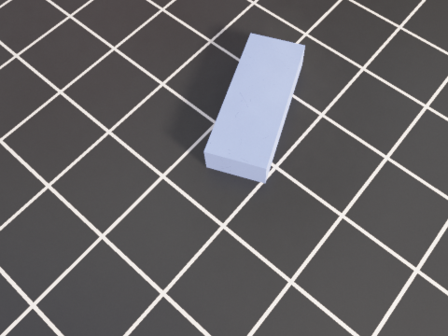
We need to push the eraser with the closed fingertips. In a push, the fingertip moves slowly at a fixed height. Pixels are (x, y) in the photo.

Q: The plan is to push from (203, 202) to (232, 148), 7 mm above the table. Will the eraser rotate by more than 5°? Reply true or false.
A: false
